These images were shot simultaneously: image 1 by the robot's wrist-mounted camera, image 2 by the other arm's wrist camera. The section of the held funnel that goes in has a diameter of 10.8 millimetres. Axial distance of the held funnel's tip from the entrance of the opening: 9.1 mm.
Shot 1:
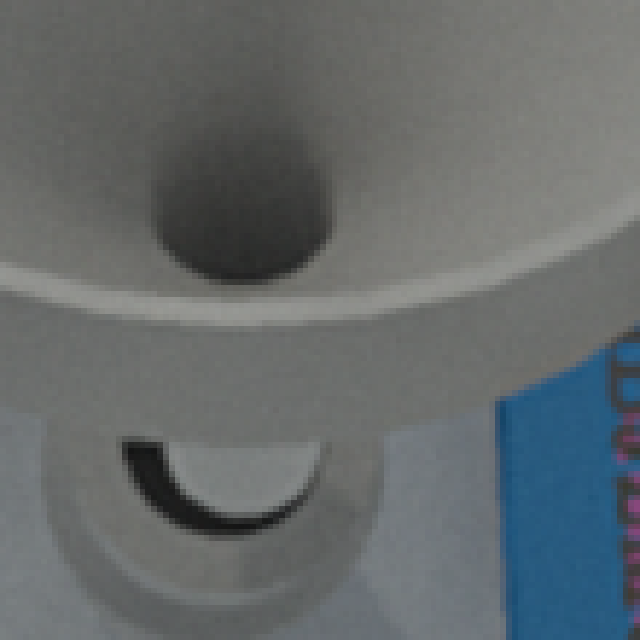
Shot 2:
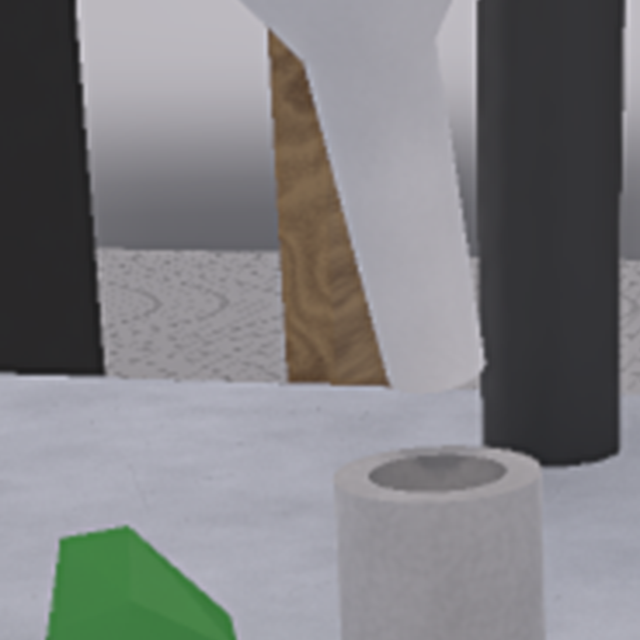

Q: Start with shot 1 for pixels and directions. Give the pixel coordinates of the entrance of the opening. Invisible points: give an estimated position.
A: [224, 429]

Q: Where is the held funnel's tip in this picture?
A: [243, 439]

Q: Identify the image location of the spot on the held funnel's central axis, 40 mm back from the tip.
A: [243, 90]

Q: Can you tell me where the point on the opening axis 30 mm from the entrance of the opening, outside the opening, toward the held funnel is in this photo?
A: [243, 374]

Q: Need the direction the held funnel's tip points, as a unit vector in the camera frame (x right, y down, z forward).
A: [0.00, 0.59, 0.81]

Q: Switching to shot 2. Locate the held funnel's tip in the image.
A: [436, 369]

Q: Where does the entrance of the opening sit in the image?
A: [438, 472]

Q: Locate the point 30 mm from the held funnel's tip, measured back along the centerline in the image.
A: [369, 46]

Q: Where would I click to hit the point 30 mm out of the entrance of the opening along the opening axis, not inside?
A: [425, 133]

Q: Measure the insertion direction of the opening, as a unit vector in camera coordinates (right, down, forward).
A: [0.01, 0.97, 0.23]

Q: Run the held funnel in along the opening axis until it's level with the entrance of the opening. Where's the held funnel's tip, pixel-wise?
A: [440, 468]

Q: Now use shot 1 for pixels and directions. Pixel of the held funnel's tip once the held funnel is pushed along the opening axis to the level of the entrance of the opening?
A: [237, 452]

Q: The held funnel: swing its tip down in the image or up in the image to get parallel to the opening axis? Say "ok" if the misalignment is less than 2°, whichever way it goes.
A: up

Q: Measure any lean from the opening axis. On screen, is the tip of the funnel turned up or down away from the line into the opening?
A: down

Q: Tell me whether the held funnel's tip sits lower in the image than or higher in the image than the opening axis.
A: lower

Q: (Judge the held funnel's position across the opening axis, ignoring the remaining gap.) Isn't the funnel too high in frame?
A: No

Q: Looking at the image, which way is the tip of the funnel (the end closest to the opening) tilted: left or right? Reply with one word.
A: right

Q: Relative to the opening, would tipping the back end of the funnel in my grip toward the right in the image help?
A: Yes

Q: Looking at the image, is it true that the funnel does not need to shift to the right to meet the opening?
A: Yes

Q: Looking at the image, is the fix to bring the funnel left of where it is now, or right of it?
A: The fix is to bring it left.
